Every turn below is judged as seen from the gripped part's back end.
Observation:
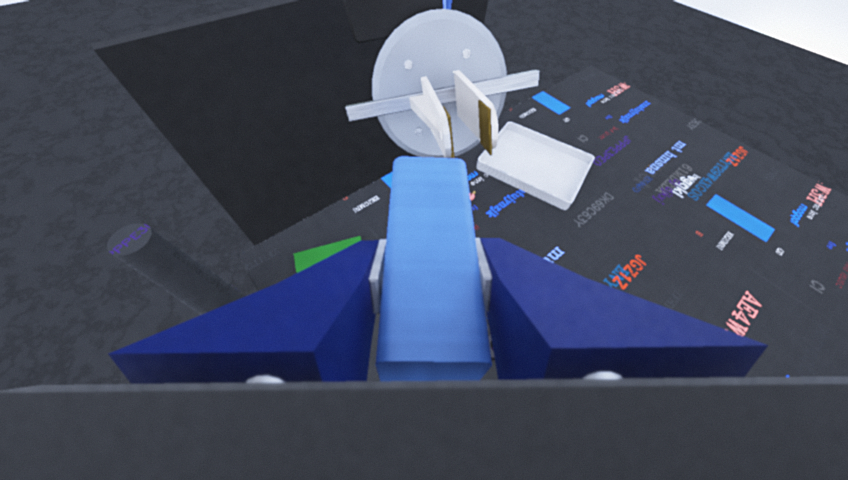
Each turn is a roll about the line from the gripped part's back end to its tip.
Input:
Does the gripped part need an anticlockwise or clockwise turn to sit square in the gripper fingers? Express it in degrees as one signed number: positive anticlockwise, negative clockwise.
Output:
4
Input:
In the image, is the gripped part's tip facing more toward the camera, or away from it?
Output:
Away
